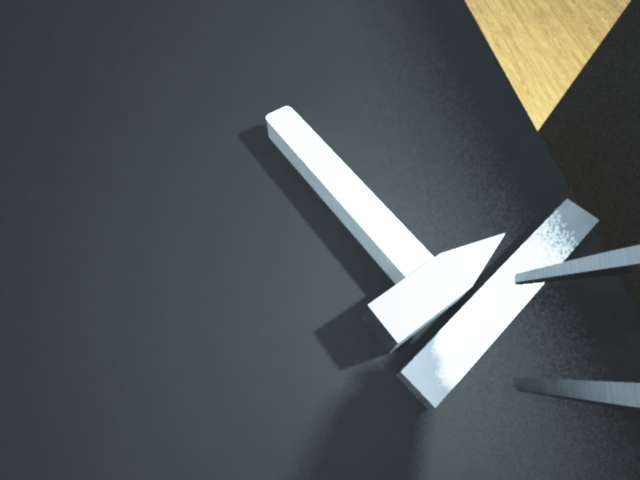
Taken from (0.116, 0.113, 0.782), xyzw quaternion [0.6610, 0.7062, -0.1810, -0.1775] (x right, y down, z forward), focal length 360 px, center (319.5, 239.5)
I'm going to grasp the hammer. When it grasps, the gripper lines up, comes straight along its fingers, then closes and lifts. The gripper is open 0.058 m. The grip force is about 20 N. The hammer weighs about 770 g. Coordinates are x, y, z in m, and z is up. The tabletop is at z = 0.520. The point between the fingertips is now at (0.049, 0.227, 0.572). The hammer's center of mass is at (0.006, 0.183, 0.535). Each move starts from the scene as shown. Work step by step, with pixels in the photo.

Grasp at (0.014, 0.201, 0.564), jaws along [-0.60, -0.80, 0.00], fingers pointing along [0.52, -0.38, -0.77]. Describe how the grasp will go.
Open fingertips: (420, 250) and (498, 302)
Their height above the table: 0.044 m
Way in: clear.
Between the pads: nothing. They close 0.016 m short of it.
Answer: The fingers miss it, and close on air.

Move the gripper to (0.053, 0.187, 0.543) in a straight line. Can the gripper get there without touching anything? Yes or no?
Path of the gripper's tip: (514, 327) to (433, 342)
Height above the table: 0.052 m to 0.023 m
After 0.035 m, a finger hits the hammer at (461, 294).
Answer: No

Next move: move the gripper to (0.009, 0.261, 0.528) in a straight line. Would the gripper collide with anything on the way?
Path of the gripper's tip: (514, 327) to (521, 293)
Height above the table: 0.052 m to 0.008 m
After 0.058 m, a finger hits the steel bar at (521, 264).
Answer: Yes
